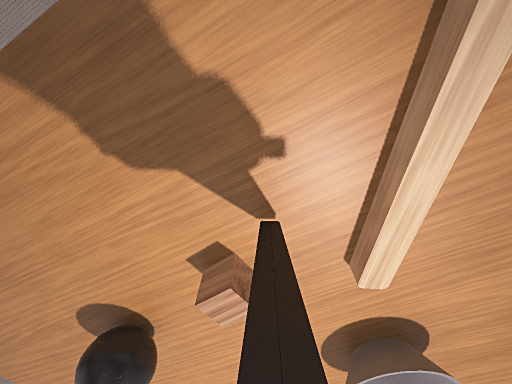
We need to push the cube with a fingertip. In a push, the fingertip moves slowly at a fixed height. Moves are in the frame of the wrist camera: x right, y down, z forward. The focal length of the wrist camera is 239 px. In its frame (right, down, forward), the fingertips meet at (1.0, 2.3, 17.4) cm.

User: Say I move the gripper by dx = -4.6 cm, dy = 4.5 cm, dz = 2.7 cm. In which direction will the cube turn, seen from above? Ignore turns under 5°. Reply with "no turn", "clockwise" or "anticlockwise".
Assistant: anticlockwise

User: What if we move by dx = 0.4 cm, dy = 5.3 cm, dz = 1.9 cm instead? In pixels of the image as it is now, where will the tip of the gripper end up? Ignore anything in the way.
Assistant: (272, 285)

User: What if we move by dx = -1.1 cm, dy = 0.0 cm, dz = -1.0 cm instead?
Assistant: (254, 225)

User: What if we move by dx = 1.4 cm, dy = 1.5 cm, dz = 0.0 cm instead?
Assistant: (288, 243)
